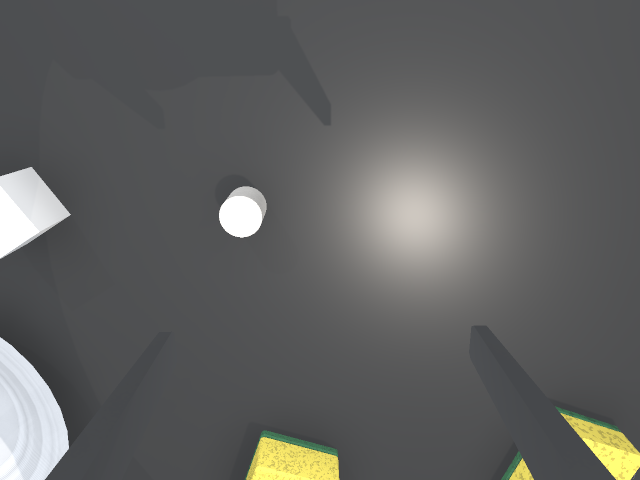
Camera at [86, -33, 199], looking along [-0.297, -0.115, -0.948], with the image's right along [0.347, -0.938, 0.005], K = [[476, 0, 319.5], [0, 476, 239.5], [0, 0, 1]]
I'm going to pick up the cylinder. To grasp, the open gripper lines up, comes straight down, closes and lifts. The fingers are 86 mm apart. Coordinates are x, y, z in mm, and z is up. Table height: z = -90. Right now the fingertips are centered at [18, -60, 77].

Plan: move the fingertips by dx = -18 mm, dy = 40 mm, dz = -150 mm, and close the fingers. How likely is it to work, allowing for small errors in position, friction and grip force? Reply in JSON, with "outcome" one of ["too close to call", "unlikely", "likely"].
{"outcome": "likely"}

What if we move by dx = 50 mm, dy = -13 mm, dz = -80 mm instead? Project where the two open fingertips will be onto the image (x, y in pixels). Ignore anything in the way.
[289, 158] and [492, 153]

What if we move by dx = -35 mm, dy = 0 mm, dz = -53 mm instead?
[190, 346] and [395, 342]
